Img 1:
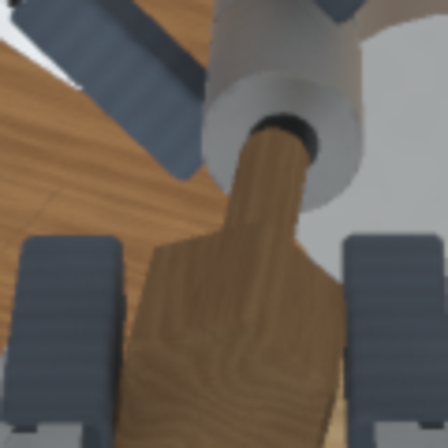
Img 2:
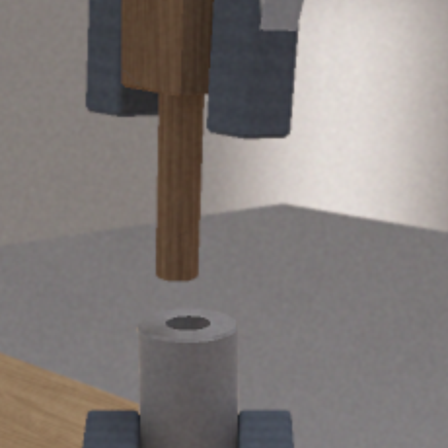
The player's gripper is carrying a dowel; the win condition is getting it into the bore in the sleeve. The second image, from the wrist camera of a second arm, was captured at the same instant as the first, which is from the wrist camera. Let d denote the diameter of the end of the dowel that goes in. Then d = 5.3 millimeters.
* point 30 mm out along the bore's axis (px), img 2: [186, 83]
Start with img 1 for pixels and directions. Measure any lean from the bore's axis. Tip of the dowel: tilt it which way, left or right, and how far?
4° to the left
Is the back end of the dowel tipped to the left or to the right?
left
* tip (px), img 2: [176, 274]
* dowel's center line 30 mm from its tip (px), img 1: [232, 362]
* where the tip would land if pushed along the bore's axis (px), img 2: [177, 328]
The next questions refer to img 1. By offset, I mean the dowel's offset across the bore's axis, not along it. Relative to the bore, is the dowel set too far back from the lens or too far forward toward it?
Too far forward toward the lens, 2.3 mm.
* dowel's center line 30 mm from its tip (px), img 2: [183, 26]
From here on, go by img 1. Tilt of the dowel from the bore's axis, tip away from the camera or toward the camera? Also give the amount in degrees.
away, 1 degree
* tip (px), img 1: [273, 160]
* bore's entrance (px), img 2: [188, 323]
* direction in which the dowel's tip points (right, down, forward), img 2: [-0.04, 0.89, 0.45]
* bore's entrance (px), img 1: [282, 145]
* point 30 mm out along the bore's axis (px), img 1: [277, 343]
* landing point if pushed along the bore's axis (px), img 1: [275, 119]
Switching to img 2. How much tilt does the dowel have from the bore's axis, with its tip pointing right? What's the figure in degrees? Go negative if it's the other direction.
-2
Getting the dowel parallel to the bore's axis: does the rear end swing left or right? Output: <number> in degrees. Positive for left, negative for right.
2
